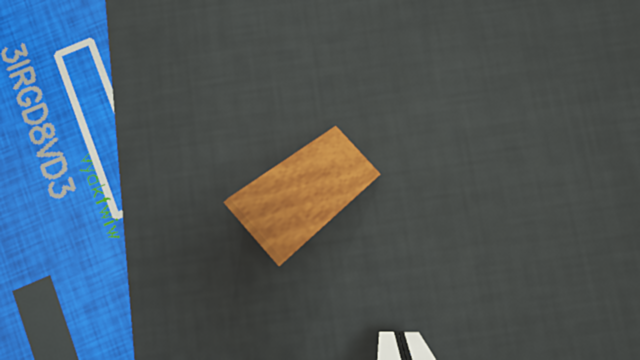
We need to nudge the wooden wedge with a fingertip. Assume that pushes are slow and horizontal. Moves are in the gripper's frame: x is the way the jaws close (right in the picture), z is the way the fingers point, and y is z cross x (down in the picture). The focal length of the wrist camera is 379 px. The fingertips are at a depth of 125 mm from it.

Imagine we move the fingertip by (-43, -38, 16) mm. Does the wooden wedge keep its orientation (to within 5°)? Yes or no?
No

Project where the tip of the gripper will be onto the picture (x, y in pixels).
(270, 222)
